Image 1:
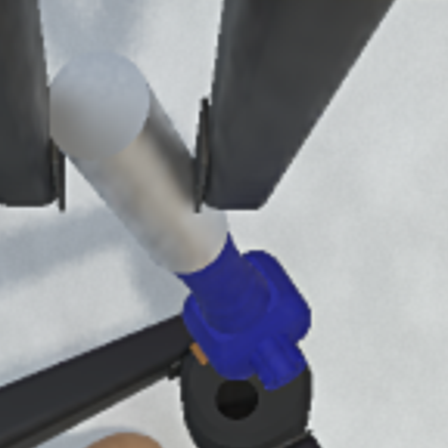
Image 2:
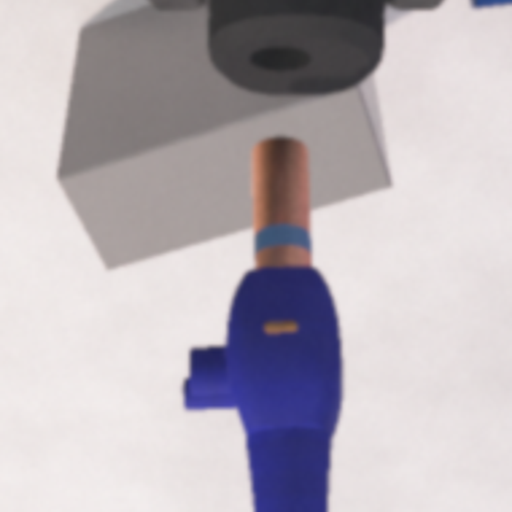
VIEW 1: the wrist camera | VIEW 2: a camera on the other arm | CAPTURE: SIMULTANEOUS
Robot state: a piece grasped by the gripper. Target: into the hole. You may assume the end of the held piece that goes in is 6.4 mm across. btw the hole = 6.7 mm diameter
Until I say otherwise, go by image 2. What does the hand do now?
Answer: Tilt the piece's tail end 11 degrees further from the camera, pivoting on its tip. Shift the piece 7 mm nearer to the camera. Then guide it straight in.
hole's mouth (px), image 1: x=236, y=398
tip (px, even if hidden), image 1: x=278, y=360
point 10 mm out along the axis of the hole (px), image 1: x=236, y=379
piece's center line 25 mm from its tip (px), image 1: x=247, y=317
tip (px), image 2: x=279, y=150
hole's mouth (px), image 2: x=280, y=59
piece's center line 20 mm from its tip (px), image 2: x=285, y=315
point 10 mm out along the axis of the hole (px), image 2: x=280, y=149
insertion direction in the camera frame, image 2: [0.00, -0.99, 0.13]
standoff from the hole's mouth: 8 mm
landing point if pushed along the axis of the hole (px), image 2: x=280, y=83
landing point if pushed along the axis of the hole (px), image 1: x=277, y=376
